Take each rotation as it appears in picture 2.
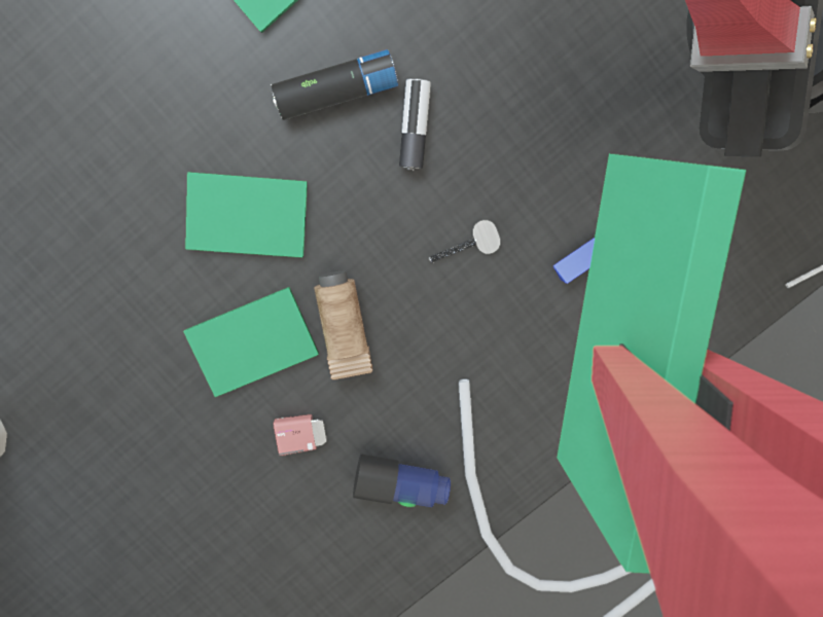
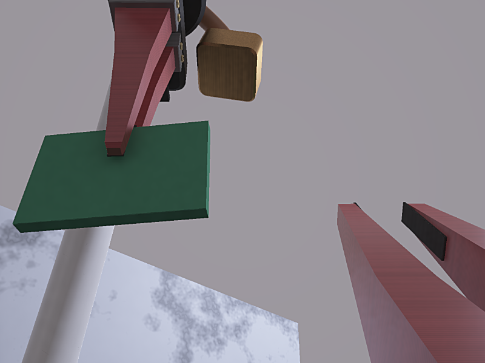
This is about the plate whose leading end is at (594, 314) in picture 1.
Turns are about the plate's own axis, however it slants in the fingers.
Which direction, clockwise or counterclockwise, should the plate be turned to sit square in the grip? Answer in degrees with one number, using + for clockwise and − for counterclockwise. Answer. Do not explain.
7
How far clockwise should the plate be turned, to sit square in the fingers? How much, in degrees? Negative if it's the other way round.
7
